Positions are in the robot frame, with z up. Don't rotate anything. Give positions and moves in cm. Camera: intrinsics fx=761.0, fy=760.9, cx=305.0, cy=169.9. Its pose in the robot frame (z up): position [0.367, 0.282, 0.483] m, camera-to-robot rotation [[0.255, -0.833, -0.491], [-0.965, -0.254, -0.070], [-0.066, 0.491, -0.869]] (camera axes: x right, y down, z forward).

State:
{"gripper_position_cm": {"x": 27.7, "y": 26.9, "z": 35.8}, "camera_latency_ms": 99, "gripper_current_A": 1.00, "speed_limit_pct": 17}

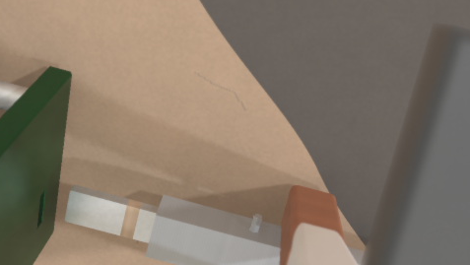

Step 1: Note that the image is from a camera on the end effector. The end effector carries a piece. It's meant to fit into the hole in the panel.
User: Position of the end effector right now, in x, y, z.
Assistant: {"x": 27.7, "y": 26.9, "z": 35.8}
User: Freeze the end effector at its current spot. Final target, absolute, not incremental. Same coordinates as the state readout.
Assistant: {"x": 27.7, "y": 26.9, "z": 35.8}
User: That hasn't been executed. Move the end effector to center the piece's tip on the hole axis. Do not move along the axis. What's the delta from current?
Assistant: {"x": -0.3, "y": 0.0, "z": 0.1}
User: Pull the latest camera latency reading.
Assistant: 99 ms
